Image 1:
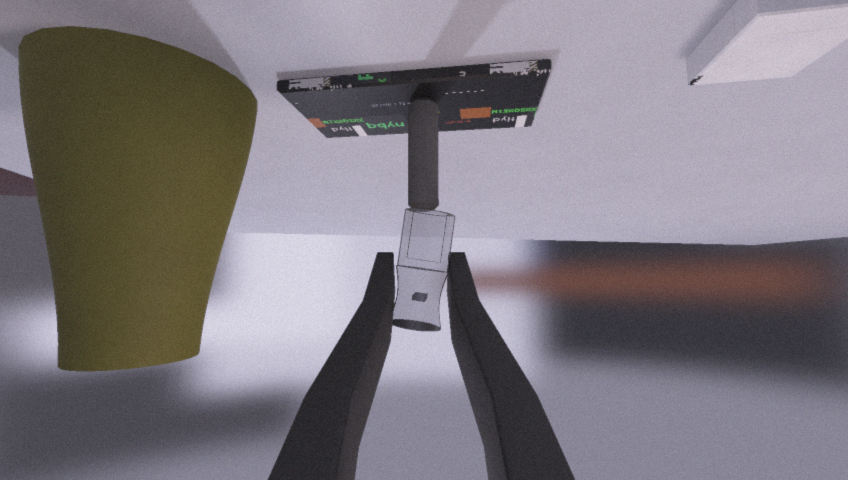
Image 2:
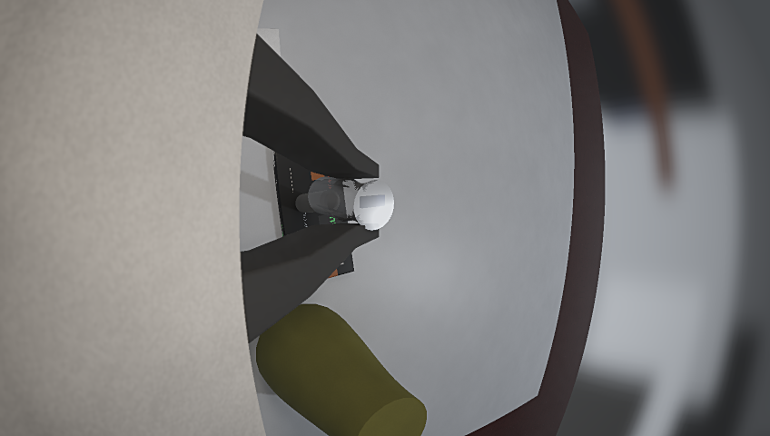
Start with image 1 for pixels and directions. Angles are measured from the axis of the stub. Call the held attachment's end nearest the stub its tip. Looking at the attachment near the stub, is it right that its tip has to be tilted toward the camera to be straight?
No
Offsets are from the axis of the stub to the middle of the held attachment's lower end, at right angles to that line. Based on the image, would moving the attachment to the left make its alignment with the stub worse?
No
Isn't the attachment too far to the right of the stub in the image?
Yes
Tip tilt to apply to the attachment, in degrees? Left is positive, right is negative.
+8°
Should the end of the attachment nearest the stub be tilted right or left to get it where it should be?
left
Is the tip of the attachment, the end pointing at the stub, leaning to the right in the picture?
Yes
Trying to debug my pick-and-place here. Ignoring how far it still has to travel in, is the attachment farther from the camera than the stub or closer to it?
Closer
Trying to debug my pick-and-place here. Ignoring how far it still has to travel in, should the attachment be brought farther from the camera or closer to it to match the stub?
Farther
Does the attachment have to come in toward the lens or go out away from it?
out
